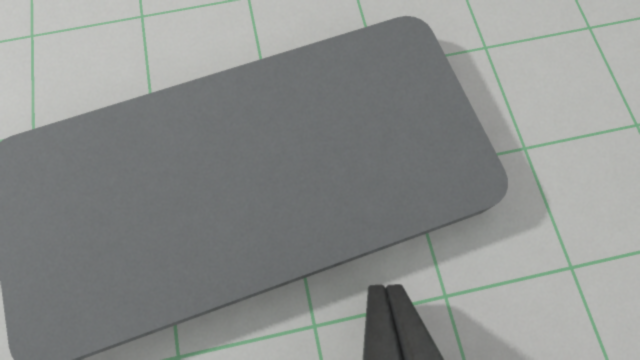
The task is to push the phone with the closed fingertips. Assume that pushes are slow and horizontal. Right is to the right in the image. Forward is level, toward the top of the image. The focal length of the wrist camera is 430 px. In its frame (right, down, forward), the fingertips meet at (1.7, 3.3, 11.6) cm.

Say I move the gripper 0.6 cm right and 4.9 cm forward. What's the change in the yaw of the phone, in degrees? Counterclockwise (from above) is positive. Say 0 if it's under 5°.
24
